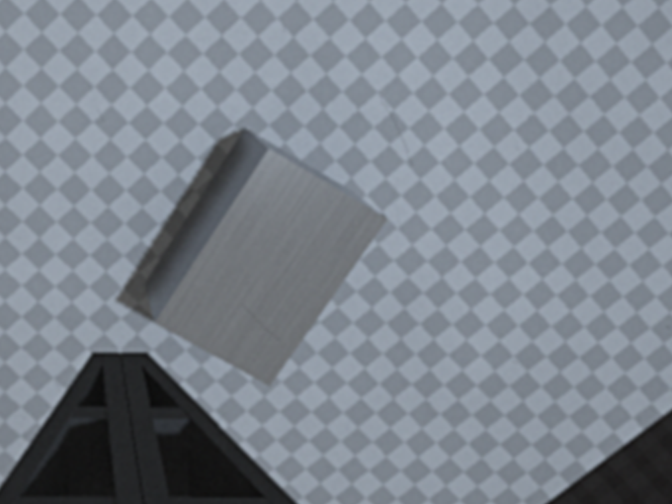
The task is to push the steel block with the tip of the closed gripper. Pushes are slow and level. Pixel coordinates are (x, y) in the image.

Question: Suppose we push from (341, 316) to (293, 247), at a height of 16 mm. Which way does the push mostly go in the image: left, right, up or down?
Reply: up

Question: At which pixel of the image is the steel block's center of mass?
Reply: (257, 253)

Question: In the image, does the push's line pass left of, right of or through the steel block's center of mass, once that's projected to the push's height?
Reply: Right of it

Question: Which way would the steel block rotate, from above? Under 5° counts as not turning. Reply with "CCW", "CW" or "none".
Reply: CCW
